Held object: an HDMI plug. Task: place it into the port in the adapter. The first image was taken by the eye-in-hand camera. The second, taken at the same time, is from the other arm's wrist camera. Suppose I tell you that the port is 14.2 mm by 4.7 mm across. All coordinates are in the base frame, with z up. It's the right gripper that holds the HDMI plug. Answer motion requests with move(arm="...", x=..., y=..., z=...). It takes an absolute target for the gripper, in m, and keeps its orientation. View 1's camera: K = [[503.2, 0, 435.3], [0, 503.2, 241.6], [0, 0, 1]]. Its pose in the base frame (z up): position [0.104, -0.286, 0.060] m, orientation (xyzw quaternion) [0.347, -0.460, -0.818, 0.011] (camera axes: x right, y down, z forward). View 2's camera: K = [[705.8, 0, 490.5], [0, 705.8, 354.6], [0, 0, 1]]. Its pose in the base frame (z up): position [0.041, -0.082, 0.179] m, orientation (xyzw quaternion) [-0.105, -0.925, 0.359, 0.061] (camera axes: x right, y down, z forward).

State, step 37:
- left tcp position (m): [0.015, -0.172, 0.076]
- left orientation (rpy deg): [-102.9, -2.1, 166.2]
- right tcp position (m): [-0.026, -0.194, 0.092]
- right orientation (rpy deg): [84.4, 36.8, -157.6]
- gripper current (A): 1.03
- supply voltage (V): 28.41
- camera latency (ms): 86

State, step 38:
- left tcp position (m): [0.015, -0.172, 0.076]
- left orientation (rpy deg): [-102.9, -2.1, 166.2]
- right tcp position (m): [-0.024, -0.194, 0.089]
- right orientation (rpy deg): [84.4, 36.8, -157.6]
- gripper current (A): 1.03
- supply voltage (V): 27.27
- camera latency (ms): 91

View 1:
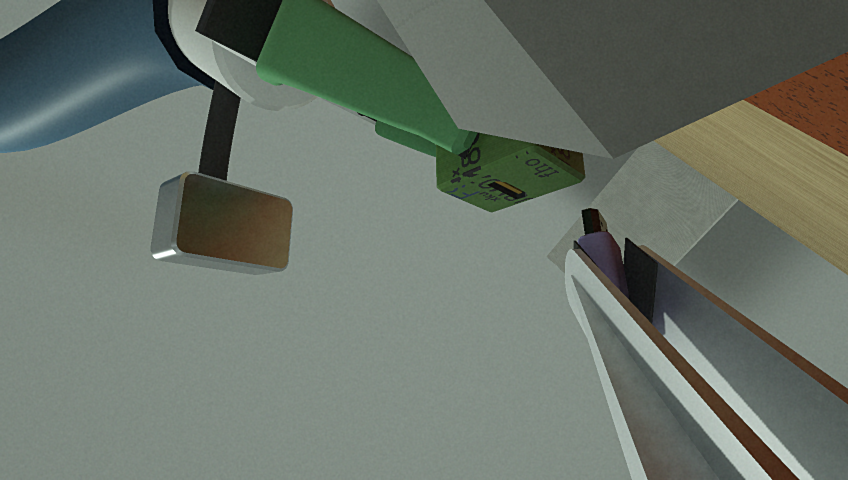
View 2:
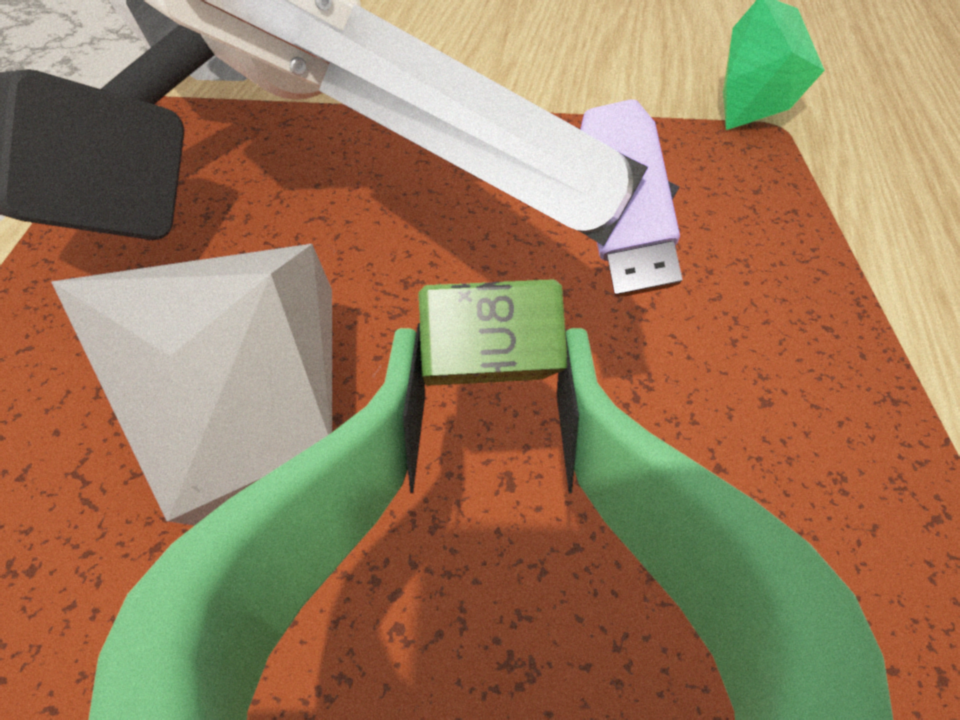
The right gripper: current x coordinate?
-0.024 m
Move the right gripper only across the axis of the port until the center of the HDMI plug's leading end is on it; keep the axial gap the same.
move(arm="right", x=0.010, y=-0.194, z=0.095)
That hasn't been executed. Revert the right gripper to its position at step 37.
move(arm="right", x=-0.026, y=-0.194, z=0.092)
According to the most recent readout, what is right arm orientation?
[84.4, 36.8, -157.6]
